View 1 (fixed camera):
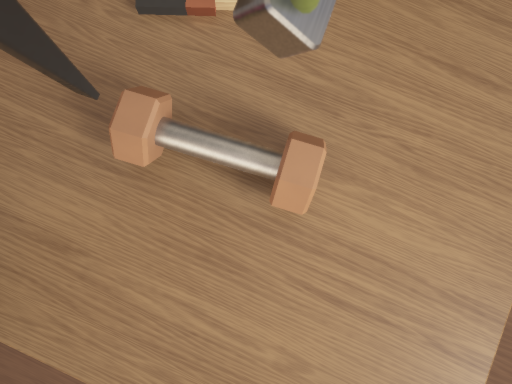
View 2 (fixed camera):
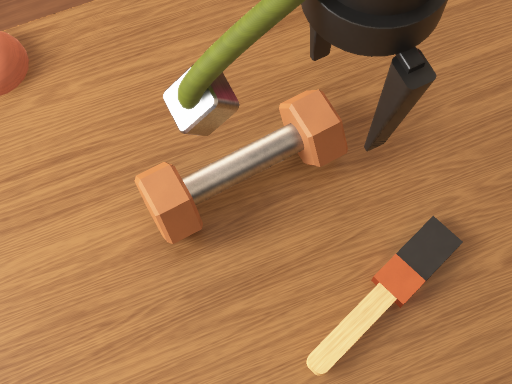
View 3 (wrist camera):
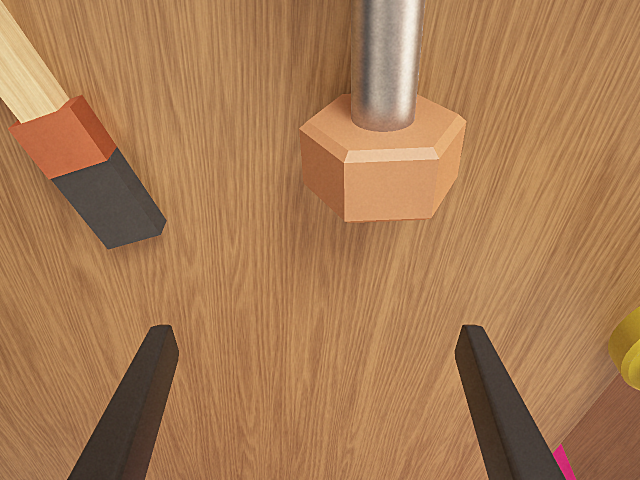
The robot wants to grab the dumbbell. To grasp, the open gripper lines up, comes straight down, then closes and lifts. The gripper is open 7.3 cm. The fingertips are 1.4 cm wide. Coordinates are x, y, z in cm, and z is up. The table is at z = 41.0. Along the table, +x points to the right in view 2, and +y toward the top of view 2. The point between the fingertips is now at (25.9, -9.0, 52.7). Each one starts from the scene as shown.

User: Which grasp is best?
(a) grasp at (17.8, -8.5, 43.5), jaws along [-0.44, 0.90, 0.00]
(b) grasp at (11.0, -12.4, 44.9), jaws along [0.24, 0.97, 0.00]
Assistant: (a)

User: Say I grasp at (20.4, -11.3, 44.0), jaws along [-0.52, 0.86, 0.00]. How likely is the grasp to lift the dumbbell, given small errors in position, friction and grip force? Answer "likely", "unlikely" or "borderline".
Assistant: borderline

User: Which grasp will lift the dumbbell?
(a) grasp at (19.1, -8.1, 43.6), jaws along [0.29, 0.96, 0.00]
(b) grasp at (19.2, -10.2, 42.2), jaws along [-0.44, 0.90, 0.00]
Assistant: (b)

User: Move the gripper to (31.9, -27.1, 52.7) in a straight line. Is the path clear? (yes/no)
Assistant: yes

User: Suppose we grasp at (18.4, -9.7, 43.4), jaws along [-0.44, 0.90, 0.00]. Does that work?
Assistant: Yes

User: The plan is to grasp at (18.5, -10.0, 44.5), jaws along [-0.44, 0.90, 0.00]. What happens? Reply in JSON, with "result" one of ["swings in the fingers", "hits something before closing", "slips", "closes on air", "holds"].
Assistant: {"result": "slips"}

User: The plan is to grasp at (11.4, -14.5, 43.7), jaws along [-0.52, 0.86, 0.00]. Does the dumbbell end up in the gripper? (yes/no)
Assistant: no

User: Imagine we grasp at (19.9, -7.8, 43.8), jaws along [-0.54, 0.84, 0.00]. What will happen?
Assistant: It swings in the fingers, since they grip too far from its center of mass.

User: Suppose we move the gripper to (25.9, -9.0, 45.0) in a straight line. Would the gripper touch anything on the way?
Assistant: Yes.

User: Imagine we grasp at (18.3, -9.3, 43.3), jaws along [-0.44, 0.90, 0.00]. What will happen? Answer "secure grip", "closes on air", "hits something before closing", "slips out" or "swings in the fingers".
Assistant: secure grip

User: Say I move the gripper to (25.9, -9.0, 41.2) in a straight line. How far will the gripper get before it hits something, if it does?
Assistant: About 6.1 cm

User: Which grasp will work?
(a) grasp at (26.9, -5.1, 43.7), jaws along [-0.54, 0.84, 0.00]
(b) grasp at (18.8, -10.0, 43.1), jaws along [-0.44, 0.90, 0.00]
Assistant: (b)

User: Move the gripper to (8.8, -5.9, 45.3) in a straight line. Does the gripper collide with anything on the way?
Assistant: No.
